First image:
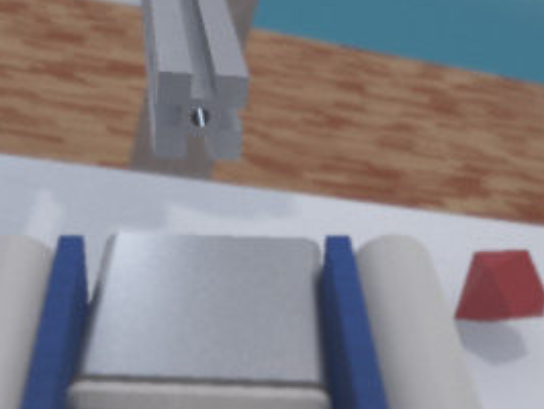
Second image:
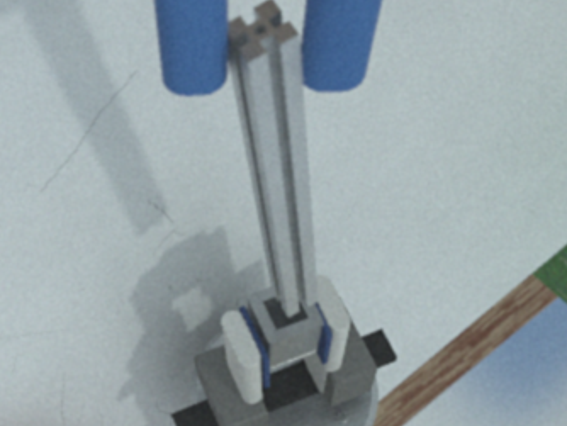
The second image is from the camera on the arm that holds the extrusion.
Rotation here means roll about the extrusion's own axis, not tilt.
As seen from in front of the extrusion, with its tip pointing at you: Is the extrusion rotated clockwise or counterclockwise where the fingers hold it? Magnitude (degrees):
28° clockwise

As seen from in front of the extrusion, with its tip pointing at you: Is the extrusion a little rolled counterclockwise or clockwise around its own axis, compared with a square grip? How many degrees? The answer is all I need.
28° clockwise
